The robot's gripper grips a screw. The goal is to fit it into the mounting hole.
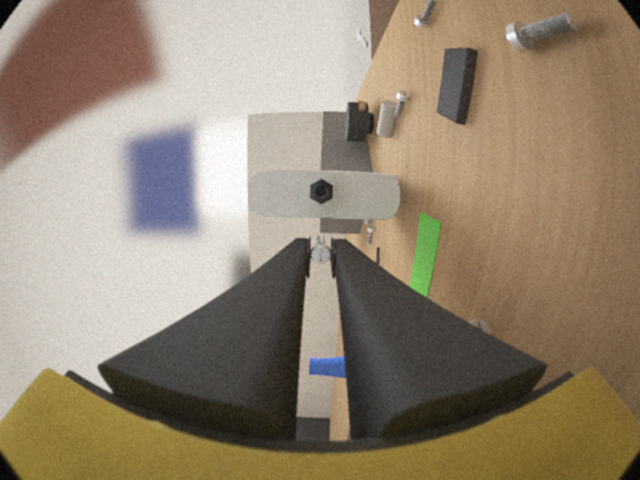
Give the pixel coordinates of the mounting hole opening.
(321, 191)
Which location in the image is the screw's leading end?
(320, 239)
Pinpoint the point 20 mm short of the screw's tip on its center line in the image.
(320, 252)
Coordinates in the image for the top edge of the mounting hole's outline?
(321, 186)
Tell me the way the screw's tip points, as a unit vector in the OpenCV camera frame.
[-0.01, -0.32, 0.95]
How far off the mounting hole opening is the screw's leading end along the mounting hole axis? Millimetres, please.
Unclear when looking along the axis: probably 6 to 21 mm. A side view would help.
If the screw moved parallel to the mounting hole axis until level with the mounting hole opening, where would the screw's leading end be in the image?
(320, 235)
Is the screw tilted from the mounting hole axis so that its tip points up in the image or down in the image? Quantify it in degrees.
Up, 6°
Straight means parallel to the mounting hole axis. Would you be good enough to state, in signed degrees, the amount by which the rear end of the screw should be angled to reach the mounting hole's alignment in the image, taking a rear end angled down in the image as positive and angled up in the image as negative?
-6°
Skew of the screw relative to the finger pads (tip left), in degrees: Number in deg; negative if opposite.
0
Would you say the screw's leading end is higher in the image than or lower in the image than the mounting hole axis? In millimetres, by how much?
Lower, 26.2 mm
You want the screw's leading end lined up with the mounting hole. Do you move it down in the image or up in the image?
Up
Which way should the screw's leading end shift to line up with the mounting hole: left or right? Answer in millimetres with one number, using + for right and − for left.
0.4
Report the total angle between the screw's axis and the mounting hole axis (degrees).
6°
